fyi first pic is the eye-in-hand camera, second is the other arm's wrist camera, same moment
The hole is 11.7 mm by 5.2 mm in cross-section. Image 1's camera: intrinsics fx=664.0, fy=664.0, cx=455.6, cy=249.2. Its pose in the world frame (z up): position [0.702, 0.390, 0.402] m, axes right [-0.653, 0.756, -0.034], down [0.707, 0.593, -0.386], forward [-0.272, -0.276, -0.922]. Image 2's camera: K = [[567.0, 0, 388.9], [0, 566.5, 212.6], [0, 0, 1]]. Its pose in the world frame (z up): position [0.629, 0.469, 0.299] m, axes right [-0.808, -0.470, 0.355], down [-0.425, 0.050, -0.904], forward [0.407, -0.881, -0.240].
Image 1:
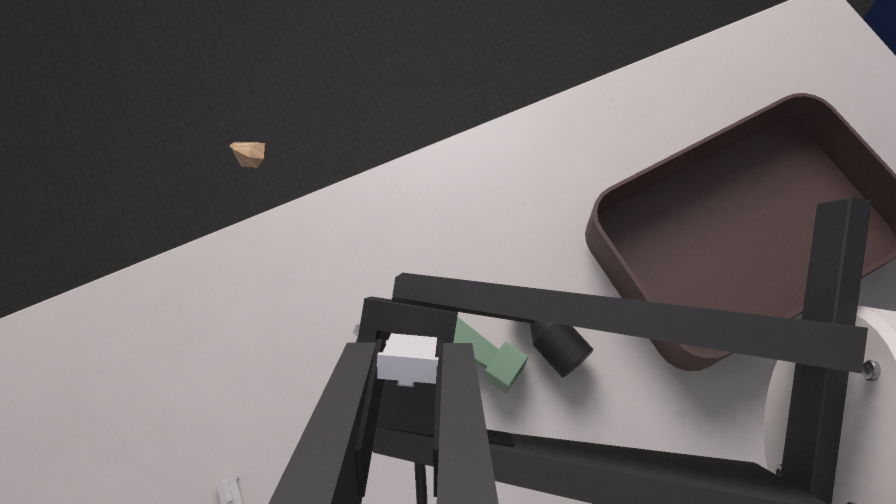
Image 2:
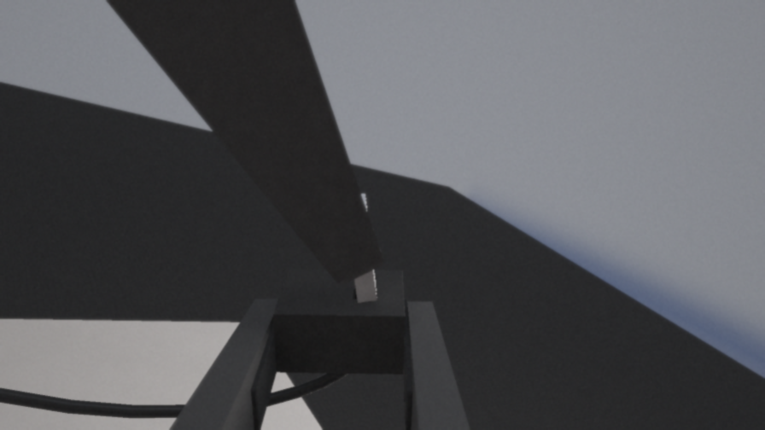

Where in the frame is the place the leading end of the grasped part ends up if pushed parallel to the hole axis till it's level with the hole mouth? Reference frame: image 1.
(413, 343)
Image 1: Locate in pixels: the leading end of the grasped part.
(413, 344)
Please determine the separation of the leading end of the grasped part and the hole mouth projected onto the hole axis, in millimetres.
1.1
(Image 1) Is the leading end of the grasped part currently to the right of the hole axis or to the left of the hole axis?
Right
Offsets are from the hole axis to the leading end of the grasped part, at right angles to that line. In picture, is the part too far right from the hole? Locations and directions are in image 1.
Yes
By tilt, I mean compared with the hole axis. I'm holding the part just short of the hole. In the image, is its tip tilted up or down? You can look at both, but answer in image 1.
Up
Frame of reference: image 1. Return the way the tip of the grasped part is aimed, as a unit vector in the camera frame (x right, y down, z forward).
[0.00, -0.08, 1.00]
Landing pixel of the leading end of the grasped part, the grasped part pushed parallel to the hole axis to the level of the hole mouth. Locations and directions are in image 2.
(366, 294)
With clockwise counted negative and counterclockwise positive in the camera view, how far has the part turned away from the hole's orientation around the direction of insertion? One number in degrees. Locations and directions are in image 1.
+4°
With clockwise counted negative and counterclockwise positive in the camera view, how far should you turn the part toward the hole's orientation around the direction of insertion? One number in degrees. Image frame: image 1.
-4°
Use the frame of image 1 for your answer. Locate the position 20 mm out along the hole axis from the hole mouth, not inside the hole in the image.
(392, 354)
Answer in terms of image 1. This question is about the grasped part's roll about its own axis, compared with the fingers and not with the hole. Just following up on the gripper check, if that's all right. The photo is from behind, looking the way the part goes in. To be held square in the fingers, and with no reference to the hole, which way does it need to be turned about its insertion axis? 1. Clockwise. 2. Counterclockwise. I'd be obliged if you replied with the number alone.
2
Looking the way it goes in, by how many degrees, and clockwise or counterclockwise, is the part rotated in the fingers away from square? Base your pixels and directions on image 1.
It's rotated 5° clockwise away from square.
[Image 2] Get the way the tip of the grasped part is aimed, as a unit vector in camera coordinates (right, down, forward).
[0.10, 0.92, 0.37]
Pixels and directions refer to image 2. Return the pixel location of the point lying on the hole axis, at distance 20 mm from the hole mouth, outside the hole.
(364, 212)
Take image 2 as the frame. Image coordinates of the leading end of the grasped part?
(366, 291)
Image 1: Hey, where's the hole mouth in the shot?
(399, 344)
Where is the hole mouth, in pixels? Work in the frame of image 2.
(364, 287)
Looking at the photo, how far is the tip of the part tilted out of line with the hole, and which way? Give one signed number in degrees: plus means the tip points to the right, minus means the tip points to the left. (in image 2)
7°
